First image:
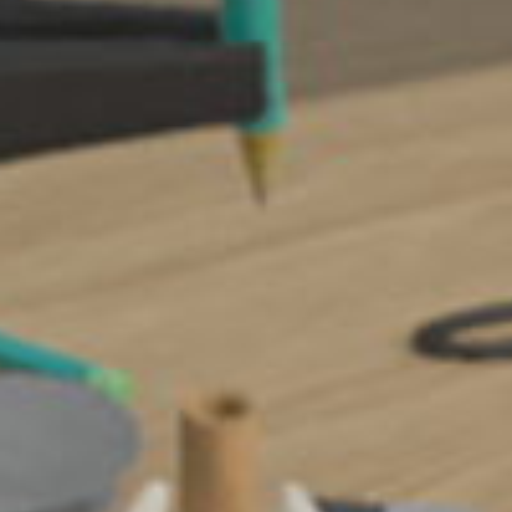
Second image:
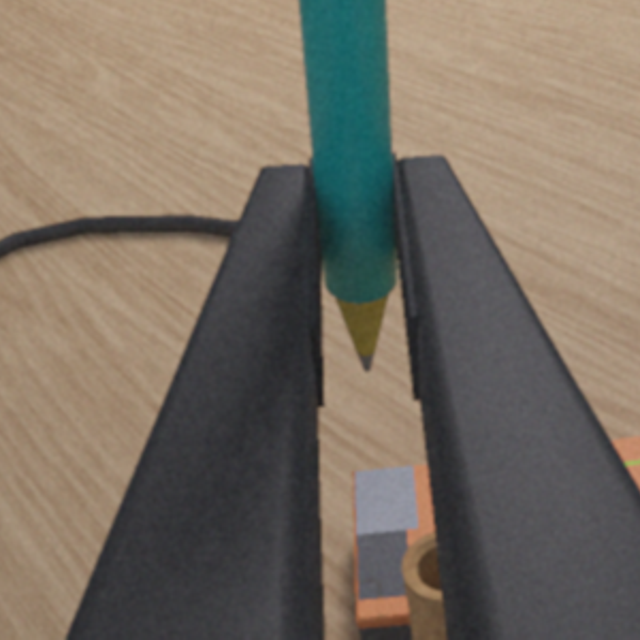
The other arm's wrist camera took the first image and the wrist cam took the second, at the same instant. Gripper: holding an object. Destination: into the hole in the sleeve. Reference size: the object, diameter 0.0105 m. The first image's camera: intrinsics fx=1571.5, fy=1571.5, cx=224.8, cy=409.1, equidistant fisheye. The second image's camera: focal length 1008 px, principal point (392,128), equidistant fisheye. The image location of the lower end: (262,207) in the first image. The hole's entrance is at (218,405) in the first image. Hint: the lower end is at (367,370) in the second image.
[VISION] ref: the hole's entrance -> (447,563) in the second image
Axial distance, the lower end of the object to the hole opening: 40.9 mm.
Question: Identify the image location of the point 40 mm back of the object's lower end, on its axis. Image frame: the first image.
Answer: (248,18)
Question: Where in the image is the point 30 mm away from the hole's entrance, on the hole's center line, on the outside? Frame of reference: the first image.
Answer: (220,273)
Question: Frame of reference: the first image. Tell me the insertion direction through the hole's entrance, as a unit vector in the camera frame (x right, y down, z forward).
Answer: [-0.02, 0.87, 0.50]
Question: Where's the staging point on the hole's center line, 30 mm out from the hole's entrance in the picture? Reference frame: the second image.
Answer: (435,446)
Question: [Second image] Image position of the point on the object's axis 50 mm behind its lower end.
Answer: (347,82)
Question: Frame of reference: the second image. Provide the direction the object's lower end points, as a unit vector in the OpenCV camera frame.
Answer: [0.03, 0.85, 0.53]
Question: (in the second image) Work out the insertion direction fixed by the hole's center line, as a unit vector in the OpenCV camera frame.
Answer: [0.10, 0.88, 0.46]
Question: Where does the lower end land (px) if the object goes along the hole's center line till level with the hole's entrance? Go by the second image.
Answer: (393,538)
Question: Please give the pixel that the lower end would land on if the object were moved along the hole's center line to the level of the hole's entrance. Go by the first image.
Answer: (256,386)
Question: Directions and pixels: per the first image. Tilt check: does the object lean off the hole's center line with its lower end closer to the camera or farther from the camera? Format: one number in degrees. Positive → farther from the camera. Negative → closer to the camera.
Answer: 3
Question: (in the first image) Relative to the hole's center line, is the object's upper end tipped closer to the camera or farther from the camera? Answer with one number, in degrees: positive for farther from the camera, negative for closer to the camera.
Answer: -3
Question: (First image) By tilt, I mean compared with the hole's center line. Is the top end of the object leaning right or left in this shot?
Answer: Left.
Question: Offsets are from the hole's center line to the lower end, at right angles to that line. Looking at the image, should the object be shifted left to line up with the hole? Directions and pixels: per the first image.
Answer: Yes
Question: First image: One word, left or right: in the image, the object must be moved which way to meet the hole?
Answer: left
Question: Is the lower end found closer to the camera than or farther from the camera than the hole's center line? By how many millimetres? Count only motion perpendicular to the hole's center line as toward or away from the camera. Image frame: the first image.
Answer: Farther, 8.4 mm
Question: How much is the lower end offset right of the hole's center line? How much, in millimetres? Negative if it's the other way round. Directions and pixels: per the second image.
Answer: -8.8
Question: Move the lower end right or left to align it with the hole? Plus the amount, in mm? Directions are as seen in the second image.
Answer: Right, 8.8 mm
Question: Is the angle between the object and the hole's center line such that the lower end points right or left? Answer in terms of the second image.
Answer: Left
